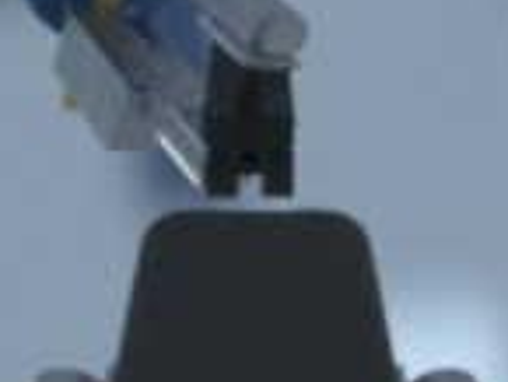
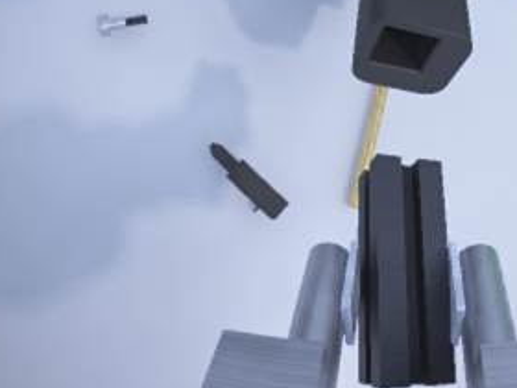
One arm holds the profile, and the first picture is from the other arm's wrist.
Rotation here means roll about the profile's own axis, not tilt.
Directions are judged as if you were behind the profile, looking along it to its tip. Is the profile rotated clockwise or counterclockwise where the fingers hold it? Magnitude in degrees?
clockwise, 20°
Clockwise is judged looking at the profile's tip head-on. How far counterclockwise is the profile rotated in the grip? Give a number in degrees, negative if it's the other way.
20
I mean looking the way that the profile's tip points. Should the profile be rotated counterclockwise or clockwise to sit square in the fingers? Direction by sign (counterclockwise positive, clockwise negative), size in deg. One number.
20
